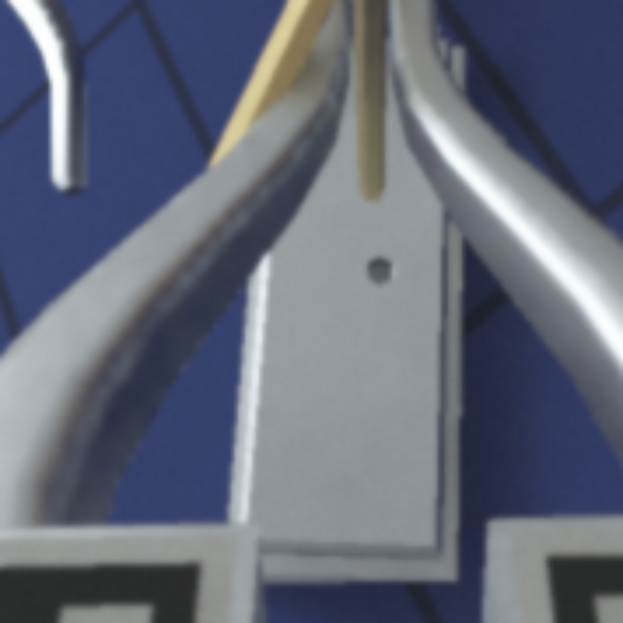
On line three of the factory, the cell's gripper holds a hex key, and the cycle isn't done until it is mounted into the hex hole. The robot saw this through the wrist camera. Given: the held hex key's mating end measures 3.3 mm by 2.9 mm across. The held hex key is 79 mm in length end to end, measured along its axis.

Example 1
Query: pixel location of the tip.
(371, 190)
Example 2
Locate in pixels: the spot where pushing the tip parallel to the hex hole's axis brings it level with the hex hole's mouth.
(372, 278)
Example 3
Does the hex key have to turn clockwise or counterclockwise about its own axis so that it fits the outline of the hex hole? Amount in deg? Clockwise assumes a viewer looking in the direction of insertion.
Hard to tell from this view: somewhere between 9° counterclockwise and 47° counterclockwise. A closer look or another angle would help.
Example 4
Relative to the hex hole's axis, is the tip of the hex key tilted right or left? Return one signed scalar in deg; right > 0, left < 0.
0
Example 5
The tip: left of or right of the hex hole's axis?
left
